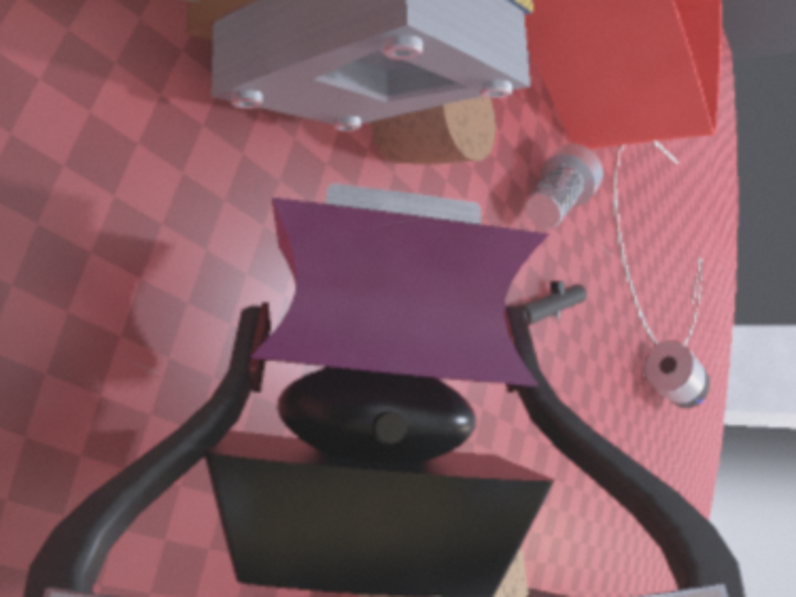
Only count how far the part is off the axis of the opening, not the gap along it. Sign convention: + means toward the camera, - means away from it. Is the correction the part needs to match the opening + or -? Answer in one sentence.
The correction is -.

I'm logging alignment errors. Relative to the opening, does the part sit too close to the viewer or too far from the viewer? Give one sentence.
It sits too close to the viewer.

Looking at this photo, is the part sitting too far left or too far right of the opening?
It's sitting too far right.

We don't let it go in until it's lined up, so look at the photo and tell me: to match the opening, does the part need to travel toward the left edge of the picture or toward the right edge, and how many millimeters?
Toward the left edge, 1.2 mm

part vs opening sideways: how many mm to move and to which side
1.2 mm, left

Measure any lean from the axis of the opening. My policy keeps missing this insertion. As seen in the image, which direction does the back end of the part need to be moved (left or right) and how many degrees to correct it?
Right, 7 degrees

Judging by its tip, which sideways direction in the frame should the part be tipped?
Left

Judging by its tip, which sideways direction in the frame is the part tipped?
Right

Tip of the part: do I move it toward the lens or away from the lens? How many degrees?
Toward the lens, 8°

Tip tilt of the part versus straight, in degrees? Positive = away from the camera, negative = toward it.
+8°

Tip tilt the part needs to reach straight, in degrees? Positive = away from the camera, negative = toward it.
-8°
